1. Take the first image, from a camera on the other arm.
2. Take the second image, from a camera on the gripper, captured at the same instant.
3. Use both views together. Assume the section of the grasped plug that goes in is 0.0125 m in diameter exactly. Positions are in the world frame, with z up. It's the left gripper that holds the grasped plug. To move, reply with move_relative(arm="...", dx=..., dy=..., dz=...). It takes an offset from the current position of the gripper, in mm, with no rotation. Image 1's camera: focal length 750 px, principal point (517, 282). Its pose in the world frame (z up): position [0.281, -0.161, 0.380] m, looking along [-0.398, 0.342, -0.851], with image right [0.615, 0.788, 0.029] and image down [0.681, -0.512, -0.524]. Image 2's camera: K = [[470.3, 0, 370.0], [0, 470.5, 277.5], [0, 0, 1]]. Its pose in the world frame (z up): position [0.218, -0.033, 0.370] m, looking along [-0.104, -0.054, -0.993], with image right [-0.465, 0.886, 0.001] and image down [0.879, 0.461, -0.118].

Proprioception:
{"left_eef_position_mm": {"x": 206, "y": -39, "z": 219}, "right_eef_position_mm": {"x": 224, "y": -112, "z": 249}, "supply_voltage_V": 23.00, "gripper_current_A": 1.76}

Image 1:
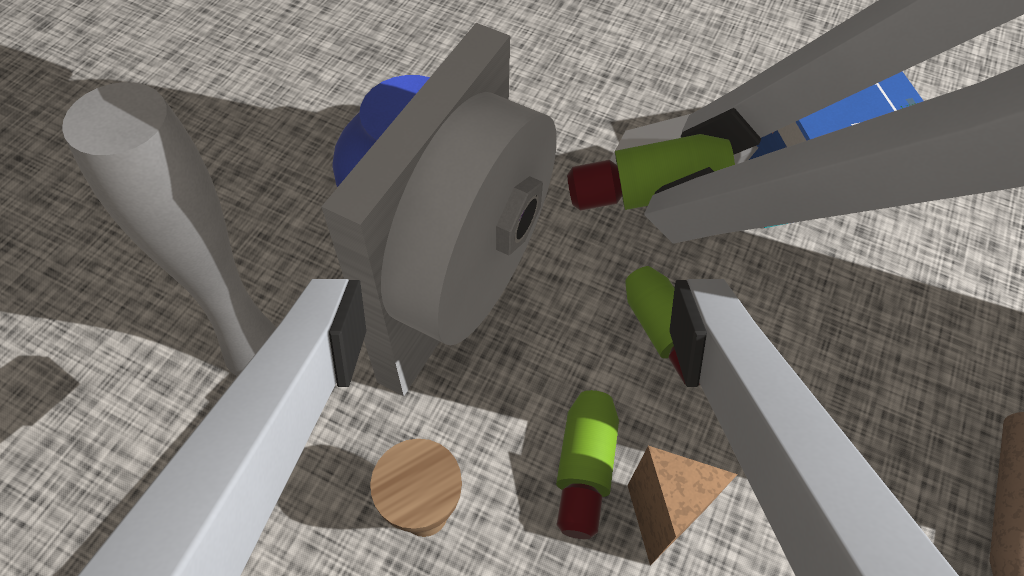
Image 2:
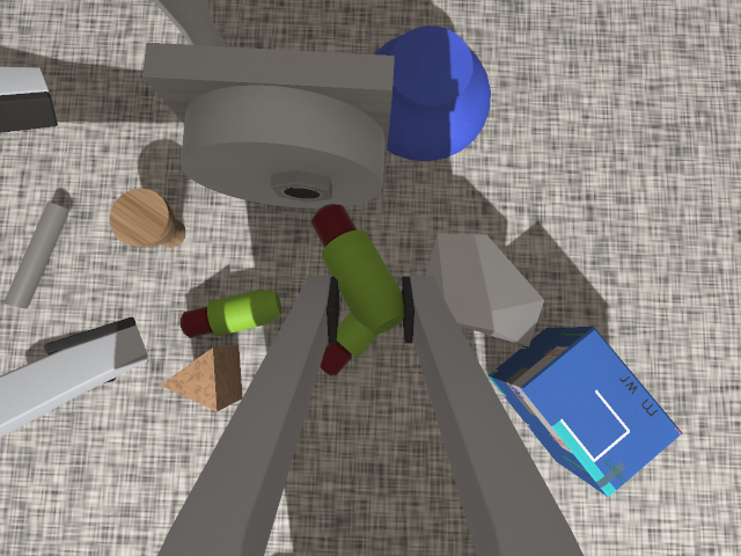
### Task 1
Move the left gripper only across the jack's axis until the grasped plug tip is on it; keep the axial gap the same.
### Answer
move_relative(arm="left", dx=4, dy=-9, dz=-7)
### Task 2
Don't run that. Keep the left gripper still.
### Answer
move_relative(arm="left", dx=0, dy=0, dz=0)
